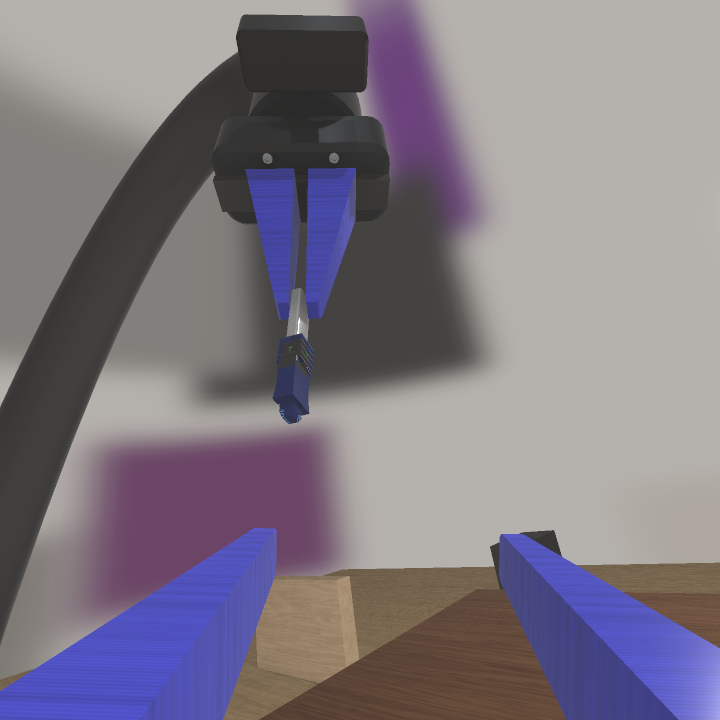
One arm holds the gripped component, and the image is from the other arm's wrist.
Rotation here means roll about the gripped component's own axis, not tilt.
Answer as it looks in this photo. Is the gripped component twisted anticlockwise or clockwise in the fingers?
Anticlockwise
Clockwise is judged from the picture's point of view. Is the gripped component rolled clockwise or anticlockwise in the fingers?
Anticlockwise
